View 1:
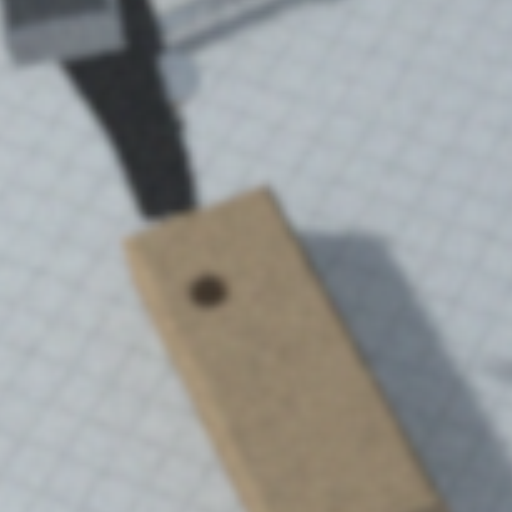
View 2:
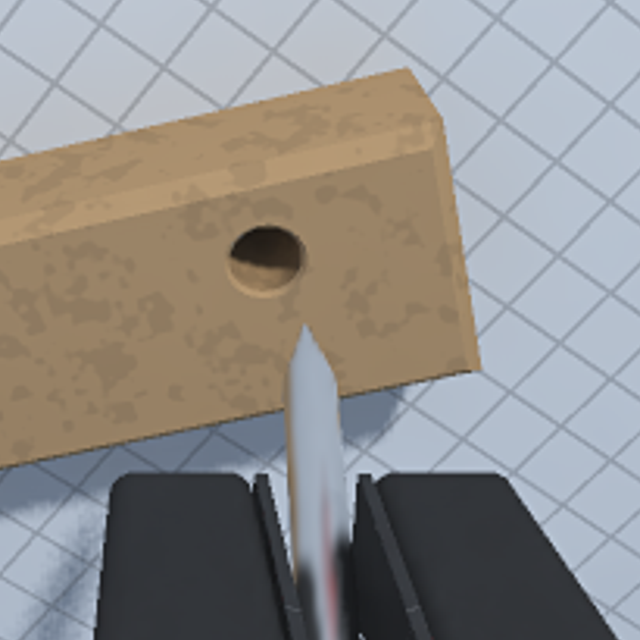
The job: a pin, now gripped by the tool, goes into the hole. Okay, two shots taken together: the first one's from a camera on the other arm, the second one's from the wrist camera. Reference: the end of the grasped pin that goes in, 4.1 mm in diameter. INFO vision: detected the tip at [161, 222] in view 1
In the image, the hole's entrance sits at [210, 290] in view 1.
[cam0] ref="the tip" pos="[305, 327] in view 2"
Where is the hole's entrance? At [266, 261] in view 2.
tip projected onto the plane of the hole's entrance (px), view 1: [180, 295]
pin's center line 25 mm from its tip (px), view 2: [324, 589]
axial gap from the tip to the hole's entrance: 20 mm
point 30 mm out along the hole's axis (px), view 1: [184, 178]
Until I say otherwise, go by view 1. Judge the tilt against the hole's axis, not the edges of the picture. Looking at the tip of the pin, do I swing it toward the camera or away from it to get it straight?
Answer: Toward
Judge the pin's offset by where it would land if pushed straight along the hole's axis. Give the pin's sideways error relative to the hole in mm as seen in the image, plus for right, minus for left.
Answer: -5 mm
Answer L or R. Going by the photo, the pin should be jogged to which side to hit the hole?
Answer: R
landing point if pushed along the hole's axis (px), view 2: [270, 213]
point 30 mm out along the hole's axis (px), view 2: [320, 459]
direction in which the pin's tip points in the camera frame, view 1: [-0.19, 0.47, 0.86]
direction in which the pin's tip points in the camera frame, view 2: [0.10, -0.54, 0.84]
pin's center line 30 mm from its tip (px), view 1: [168, 110]
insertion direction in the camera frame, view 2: [0.00, -0.38, 0.92]
